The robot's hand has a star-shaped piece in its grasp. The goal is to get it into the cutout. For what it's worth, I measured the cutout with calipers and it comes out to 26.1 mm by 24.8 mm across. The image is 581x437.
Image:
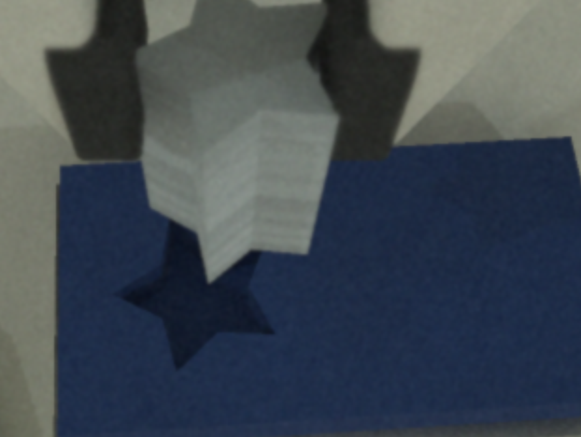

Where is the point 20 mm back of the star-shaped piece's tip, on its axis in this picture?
(238, 123)

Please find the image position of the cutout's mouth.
(200, 289)

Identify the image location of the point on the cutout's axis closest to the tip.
(193, 220)

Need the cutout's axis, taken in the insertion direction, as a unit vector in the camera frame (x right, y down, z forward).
[0.00, 0.36, 0.93]

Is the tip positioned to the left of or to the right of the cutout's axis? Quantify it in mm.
5.6 mm right

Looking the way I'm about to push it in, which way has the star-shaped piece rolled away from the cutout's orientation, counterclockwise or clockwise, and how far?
Clockwise, 4°.

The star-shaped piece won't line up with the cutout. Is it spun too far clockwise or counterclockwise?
It's spun 4° too far clockwise.

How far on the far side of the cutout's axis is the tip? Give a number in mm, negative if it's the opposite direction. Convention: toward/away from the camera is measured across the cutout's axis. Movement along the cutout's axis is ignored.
1.5

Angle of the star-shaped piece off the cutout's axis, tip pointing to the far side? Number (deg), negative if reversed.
-1

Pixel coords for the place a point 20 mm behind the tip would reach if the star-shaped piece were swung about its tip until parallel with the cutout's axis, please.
(236, 126)

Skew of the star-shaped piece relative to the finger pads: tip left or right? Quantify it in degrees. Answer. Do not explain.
1 degree left

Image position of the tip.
(236, 207)

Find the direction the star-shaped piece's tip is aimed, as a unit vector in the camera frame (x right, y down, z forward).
[-0.01, 0.37, 0.93]

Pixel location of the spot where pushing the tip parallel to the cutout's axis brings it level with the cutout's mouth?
(235, 278)

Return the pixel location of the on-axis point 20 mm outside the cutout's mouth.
(194, 238)
